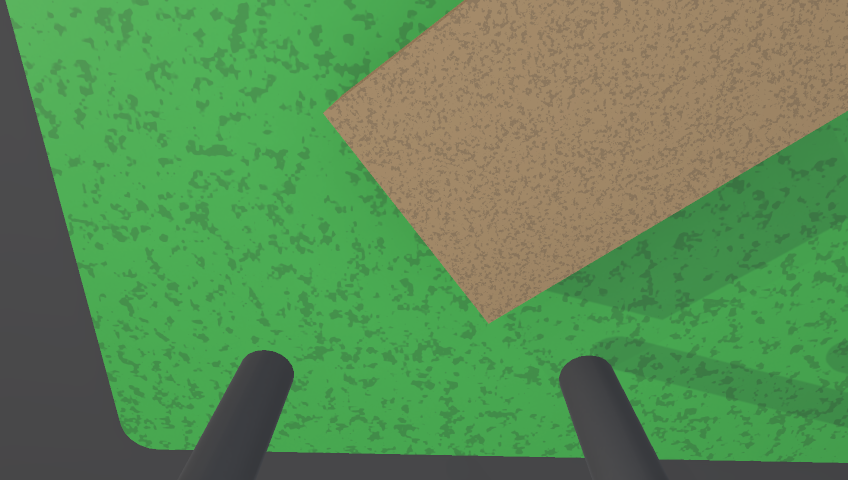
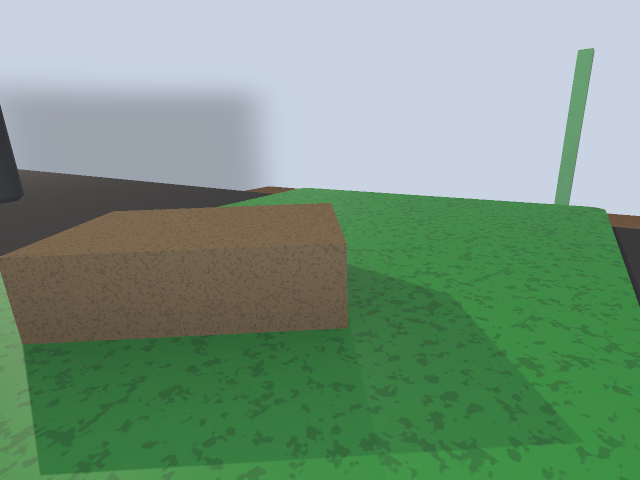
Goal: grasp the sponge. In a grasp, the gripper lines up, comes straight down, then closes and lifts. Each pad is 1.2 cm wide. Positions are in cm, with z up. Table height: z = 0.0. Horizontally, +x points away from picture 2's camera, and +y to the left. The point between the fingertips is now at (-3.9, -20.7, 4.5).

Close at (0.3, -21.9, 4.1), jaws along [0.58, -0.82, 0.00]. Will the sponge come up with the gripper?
No
